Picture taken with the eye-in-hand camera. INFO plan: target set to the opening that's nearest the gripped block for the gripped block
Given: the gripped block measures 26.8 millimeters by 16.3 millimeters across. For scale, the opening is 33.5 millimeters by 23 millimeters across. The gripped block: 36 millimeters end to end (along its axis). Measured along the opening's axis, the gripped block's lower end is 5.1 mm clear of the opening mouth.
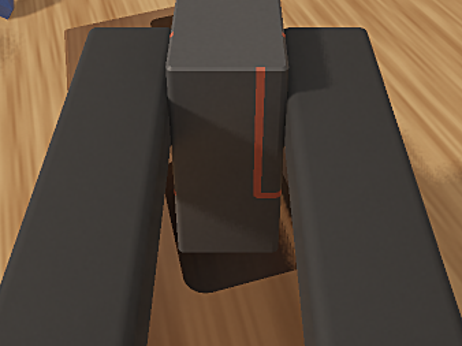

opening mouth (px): (232,208)
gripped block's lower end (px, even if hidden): (228,195)
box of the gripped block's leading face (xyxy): [180, 147, 275, 252]
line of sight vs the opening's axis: 42.7°
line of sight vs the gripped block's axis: 45.2°
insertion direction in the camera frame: [0.11, 0.79, 0.60]
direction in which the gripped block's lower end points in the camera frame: [0.00, 0.82, 0.58]
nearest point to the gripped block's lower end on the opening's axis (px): (229,189)
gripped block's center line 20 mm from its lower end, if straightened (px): (214,109)

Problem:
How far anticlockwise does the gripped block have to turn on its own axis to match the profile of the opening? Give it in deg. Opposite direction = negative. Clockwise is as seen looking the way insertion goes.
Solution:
13.3

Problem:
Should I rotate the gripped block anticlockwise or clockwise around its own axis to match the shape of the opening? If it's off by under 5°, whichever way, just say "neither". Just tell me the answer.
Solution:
anticlockwise

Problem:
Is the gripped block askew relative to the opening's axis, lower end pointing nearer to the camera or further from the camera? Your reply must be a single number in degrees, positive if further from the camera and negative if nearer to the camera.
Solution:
-1.0

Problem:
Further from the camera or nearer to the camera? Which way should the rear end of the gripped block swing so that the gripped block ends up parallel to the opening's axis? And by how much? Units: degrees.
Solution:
nearer, 1.0°

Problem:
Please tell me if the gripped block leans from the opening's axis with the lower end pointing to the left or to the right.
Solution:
left

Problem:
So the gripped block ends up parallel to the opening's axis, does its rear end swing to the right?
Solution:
no

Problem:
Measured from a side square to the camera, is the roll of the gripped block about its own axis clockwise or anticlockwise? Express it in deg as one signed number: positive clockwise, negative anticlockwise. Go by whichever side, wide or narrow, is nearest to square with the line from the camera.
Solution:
0.5

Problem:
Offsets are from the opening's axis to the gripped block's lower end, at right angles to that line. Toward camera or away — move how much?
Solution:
1 mm away from the camera.

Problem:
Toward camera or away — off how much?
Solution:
1 mm toward the camera.
